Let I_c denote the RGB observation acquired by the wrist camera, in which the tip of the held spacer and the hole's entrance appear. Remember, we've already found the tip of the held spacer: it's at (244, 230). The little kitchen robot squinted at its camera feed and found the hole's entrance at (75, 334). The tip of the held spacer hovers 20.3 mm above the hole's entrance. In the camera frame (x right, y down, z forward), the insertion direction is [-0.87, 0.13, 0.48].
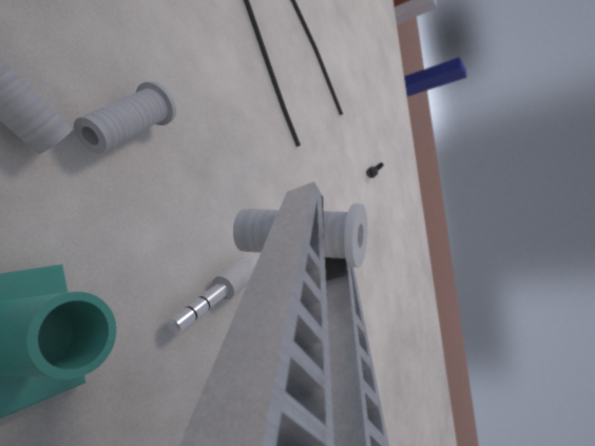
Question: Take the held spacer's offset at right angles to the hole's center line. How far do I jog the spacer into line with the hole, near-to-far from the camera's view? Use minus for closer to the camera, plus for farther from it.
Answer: -36.0 mm
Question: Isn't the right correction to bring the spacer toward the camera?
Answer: Yes
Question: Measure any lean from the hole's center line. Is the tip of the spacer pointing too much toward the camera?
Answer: Yes
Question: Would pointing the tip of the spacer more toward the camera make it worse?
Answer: Yes
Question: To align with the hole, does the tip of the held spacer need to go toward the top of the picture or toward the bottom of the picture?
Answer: down
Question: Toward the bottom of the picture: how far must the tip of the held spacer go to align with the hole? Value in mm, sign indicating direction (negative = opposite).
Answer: +19.8
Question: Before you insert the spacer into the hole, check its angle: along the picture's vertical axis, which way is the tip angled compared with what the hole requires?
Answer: Up
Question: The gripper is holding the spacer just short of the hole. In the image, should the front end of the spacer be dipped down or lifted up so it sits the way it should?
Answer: down
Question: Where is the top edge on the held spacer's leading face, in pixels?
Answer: (245, 208)
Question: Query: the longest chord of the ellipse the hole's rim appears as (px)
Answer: 74 px
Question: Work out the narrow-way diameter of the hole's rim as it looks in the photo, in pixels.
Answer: 65 px
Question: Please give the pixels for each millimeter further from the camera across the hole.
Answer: 4.8
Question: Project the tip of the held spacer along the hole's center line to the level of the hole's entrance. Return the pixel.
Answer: (192, 240)
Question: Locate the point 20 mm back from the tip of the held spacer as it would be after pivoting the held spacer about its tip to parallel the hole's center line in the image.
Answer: (305, 218)
